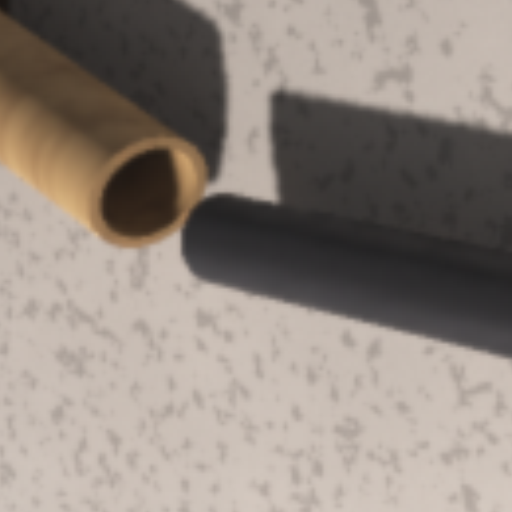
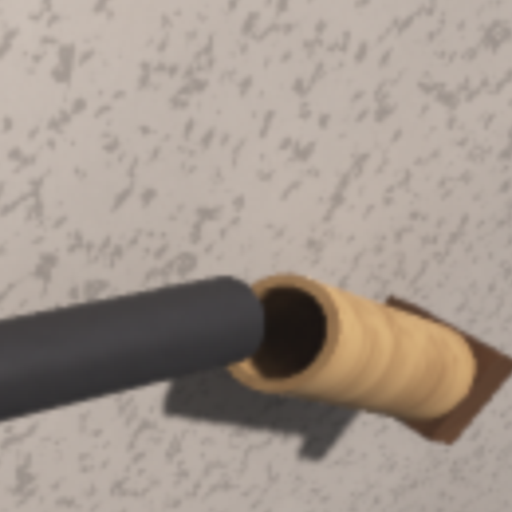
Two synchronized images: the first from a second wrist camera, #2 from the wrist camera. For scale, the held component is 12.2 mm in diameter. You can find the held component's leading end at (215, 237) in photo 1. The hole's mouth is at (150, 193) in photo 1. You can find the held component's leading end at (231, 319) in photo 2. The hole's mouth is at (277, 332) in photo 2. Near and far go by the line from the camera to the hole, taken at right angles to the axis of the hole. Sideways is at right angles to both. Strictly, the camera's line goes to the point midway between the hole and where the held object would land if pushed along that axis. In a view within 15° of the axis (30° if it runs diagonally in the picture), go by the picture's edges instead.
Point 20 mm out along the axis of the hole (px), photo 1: (253, 268)
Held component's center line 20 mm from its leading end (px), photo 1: (330, 263)
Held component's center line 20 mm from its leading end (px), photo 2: (122, 343)
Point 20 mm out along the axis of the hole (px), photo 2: (203, 312)
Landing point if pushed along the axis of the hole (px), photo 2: (274, 330)
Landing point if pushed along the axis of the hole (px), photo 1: (154, 193)
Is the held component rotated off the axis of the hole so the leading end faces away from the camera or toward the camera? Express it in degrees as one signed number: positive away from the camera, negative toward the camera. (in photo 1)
12
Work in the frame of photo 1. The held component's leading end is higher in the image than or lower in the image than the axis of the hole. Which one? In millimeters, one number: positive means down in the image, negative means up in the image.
0
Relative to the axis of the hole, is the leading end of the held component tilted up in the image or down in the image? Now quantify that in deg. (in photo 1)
16° down
